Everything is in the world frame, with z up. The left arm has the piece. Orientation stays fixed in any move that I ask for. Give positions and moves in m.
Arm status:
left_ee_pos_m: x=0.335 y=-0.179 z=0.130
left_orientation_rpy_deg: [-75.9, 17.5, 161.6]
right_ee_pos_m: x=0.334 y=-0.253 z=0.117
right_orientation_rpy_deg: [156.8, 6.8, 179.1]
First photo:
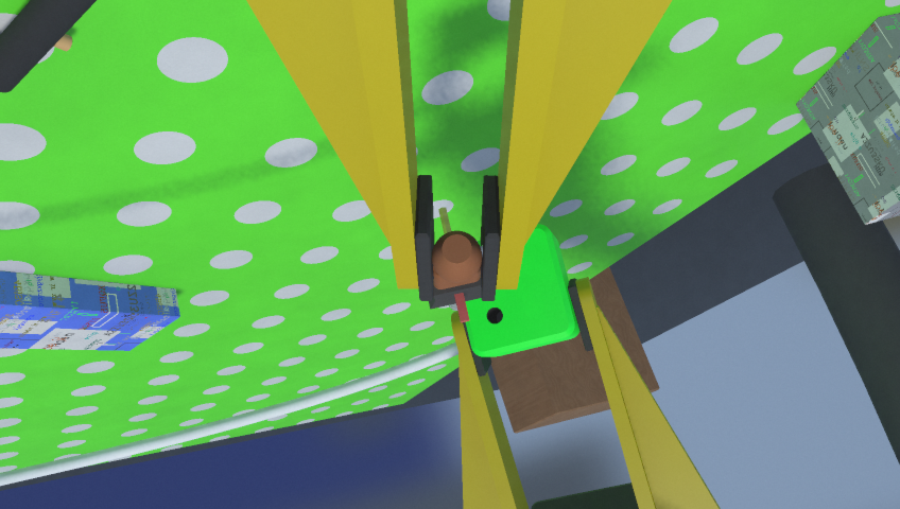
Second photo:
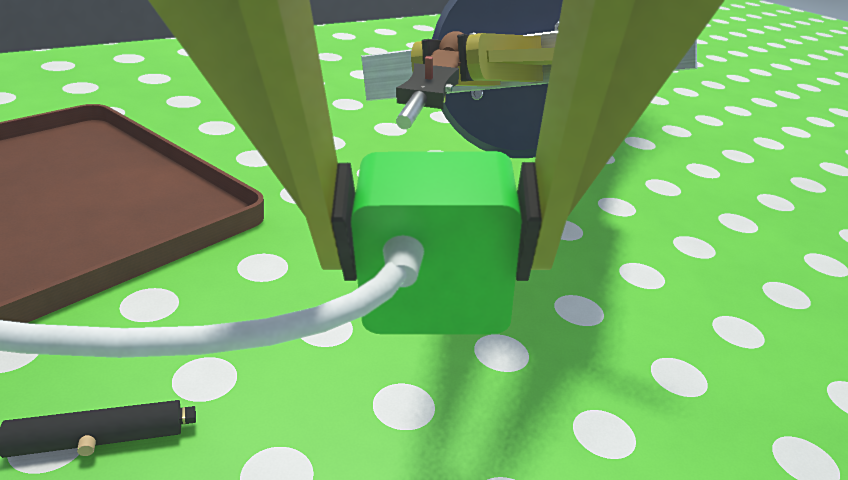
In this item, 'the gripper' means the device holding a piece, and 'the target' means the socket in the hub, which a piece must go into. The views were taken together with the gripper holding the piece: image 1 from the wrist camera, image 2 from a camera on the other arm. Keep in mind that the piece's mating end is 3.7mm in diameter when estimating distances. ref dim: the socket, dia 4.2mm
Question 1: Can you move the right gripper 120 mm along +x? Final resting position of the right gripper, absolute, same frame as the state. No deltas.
x=0.454 y=-0.253 z=0.117
